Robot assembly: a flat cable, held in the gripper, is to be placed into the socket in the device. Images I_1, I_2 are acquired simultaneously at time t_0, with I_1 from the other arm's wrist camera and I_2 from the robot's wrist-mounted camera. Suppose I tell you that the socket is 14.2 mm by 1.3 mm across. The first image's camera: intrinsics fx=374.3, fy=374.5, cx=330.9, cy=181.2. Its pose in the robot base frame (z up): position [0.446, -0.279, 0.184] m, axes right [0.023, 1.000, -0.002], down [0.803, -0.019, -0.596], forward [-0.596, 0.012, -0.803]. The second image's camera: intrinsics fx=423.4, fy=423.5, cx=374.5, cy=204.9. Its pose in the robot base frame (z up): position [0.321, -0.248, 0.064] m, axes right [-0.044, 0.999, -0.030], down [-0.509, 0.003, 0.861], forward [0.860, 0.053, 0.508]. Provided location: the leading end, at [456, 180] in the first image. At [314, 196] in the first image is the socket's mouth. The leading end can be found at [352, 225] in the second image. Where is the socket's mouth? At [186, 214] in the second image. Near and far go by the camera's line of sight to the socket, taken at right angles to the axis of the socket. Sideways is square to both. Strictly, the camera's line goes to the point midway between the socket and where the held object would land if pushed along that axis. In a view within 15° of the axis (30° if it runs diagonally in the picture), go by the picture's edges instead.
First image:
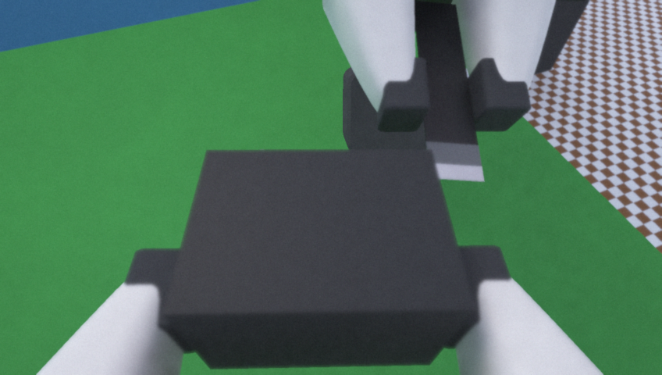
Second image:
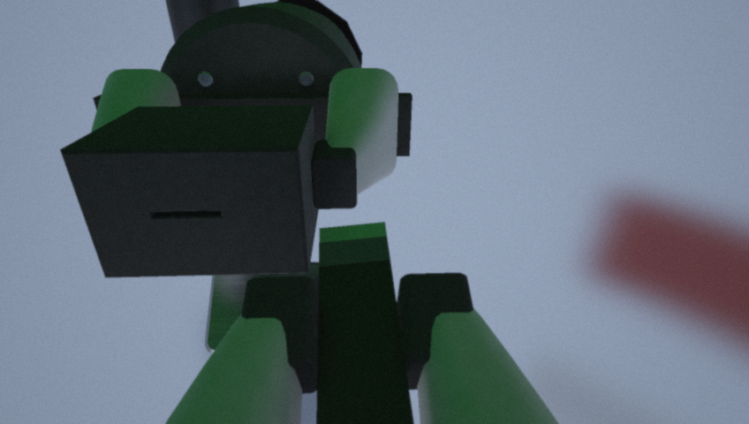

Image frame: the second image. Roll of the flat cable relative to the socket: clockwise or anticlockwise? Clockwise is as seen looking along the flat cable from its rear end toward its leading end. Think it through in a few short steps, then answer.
Across its leading end, its midline runs from [319, 228] to [384, 222]
Matched to the socket, that would run from [319, 227] to [384, 224]
So it's rolled about 4° anticlockwise
Final answer: Anticlockwise

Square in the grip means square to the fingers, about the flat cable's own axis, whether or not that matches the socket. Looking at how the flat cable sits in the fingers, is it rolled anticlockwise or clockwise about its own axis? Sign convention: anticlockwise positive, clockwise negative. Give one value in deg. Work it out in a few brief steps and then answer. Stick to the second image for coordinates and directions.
Across its leading end, its midline runs from [319, 228] to [384, 222]
Square in the fingers, that would run from [319, 227] to [384, 224]
So it's rolled about 4° anticlockwise
Final answer: 4

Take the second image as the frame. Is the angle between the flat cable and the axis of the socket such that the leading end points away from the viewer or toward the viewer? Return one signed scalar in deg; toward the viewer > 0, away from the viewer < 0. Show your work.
Leading end at [352, 225]
30 mm back along its center line: [361, 366]
If it were straight, that would be at [351, 332]
The difference has a component of 36.9 px away from the viewer
At about 5.36 px/mm, that's 36.9 / 5.36 = 6.9 mm
Its rear end leans asin(6.9 / 30) = 13° that way, so its leading end points toward the viewer
Final answer: 13

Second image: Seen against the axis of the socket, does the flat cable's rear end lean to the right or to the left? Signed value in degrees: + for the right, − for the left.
8
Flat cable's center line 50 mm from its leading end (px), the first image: [437, 26]
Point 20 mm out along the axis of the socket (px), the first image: [314, 137]
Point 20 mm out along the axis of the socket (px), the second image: [143, 272]
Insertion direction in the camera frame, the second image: [-0.05, -0.46, 0.89]
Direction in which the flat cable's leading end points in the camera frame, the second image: [-0.08, -0.68, 0.73]
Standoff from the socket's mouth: 3.4 mm
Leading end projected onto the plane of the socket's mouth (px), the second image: [352, 217]
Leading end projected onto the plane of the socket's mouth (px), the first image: [460, 191]

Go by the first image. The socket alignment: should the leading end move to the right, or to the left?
Left
